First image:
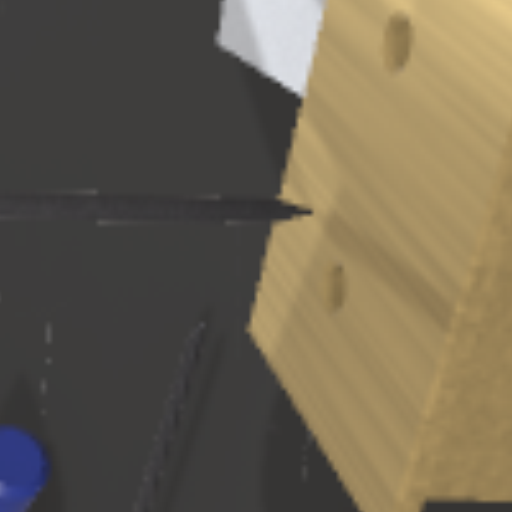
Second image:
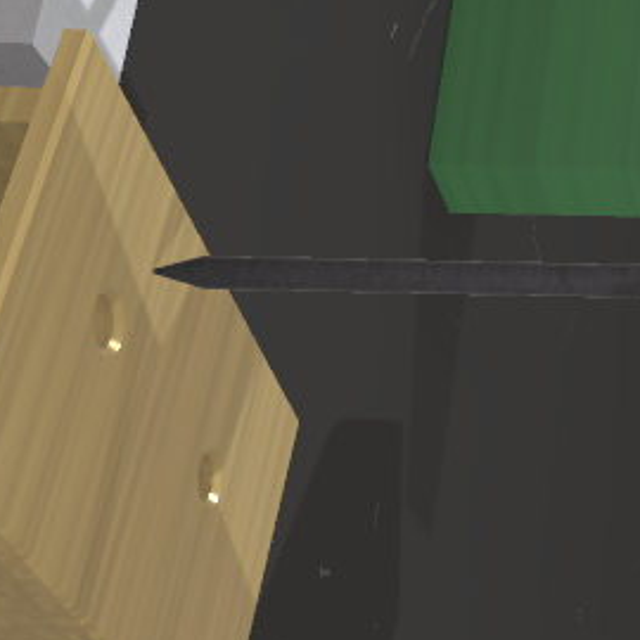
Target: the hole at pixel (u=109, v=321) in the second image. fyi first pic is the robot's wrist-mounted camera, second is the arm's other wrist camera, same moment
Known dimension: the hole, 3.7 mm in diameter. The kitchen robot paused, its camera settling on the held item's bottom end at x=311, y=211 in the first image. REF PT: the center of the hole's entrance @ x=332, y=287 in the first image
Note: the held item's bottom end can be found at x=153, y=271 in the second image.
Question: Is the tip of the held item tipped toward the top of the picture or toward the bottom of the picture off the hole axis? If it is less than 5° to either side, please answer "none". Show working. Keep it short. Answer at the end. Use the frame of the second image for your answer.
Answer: Tip at x=153, y=271
30 mm back along its center line: x=580, y=280
If it were straight, that would be at x=580, y=280
The difference has a component of 0.0 px toward the top of the picture
At about 14.13 px/mm, that's 0.0 / 14.13 = 0.0 mm
Its back end leans asin(0.0 / 30) = 0° that way
Answer: none
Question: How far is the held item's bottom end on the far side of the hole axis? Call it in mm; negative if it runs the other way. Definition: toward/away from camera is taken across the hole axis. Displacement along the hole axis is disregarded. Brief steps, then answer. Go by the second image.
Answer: The second image: tip at x=153, y=271, hole at x=109, y=321
The first image: tip at x=311, y=211, hole at x=332, y=287
Let g be the gap along the axis, d the offset away from the second image's camera, and s the offset downward in the second image
s ≈ -3.5 mm
In the second image it looks 2.9 mm out along the axis: 0.91 g + 0.4 d + 0.01 s = 2.9
In the first image it looks -6.4 mm across the axis (down is positive): -0.99 d - 0.11 s = -6.4
Solving: g = 0.2 mm, d = 6.9 mm
Answer: +6.9
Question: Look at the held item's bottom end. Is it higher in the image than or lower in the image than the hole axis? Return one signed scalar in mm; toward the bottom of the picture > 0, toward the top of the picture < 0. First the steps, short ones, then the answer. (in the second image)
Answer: Tip at x=153, y=271, hole at x=109, y=321
Gap along the axis ≈ 0.2 mm
Pushed straight in, it lands at x=151, y=271
Its miss has a component of 50.8 px toward the top of the picture
Scale that way ≈ 14.55 px/mm
Offset = 50.8 / 14.55 = 3.5 mm
Answer: -3.5
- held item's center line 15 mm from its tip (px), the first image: x=135, y=208
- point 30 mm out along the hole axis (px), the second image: x=558, y=330
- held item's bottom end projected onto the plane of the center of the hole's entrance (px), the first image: x=313, y=211
